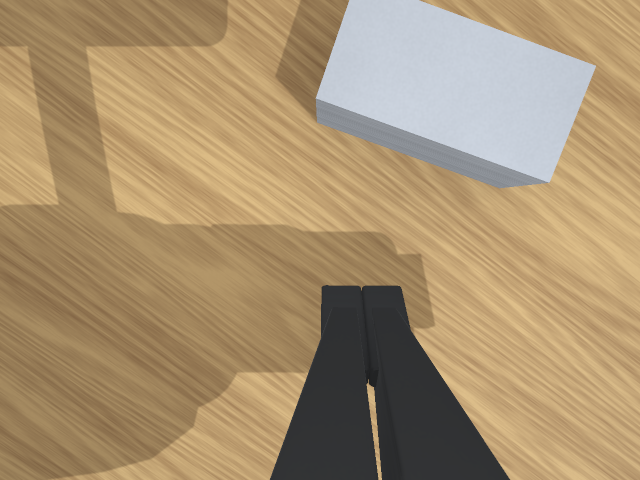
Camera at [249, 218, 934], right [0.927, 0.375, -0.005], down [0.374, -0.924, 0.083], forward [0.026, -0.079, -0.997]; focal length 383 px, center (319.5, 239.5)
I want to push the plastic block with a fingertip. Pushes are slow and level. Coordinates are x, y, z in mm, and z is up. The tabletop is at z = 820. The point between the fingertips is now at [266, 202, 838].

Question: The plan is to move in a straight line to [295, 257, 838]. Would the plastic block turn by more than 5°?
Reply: Yes.
